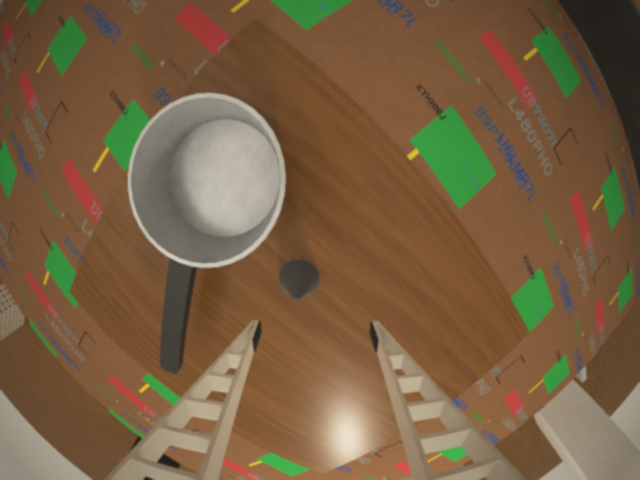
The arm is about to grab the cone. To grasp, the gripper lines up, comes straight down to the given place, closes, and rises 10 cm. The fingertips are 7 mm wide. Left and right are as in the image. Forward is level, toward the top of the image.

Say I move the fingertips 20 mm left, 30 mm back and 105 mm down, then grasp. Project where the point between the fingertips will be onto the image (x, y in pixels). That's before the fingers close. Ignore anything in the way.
(294, 291)

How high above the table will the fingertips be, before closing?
28 mm

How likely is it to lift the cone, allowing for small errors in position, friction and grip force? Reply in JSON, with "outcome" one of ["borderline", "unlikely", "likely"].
{"outcome": "likely"}

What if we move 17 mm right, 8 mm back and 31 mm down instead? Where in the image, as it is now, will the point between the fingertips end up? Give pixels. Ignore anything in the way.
(343, 311)

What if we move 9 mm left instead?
(298, 327)

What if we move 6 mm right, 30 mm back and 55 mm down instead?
(324, 321)

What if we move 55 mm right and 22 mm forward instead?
(425, 285)

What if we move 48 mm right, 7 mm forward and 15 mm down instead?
(401, 299)

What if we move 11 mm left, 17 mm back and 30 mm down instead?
(298, 324)

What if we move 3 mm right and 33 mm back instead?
(322, 375)

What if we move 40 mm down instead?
(315, 293)
